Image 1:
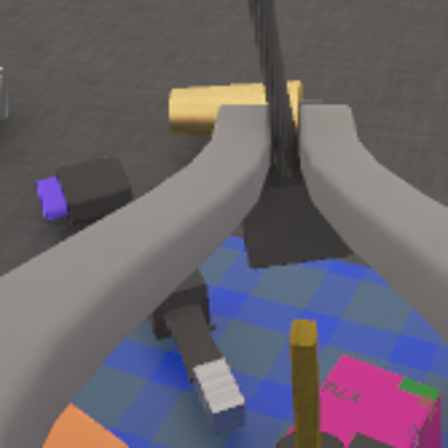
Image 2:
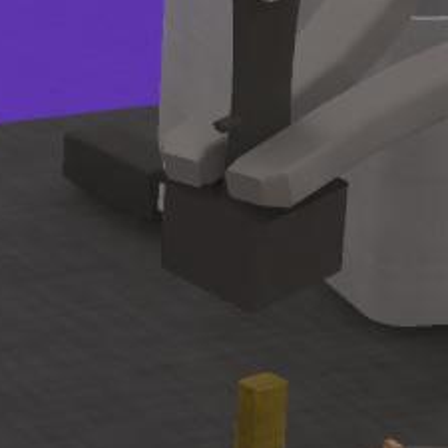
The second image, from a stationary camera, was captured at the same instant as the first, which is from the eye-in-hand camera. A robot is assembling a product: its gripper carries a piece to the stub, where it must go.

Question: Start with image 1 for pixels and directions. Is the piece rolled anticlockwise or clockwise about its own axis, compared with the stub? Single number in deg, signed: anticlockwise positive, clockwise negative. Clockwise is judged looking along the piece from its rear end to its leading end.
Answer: 5
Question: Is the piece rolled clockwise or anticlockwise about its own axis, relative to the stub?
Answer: anticlockwise
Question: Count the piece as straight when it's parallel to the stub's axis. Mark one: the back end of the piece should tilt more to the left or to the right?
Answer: right
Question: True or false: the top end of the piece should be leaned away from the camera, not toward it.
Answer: False
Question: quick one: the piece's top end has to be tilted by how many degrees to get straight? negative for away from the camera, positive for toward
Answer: +8°
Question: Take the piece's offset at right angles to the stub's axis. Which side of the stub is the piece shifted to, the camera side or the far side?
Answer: The far side, 3.2 mm.
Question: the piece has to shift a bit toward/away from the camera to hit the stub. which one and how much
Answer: toward, 3.2 mm
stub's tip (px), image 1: (303, 332)
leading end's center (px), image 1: (301, 234)
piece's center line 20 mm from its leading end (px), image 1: (279, 110)
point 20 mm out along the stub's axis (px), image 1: (298, 222)
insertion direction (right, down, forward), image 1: [0.04, 0.92, 0.38]
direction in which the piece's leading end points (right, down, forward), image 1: [0.16, 0.95, 0.25]
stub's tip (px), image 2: (263, 381)
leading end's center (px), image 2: (250, 268)
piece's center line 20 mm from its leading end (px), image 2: (259, 124)
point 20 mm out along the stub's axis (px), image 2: (271, 230)
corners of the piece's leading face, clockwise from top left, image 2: (156, 266), (249, 222), (345, 270), (251, 316)
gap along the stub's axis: 15.6 mm
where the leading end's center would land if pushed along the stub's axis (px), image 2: (243, 386)
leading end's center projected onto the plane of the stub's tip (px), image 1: (305, 317)
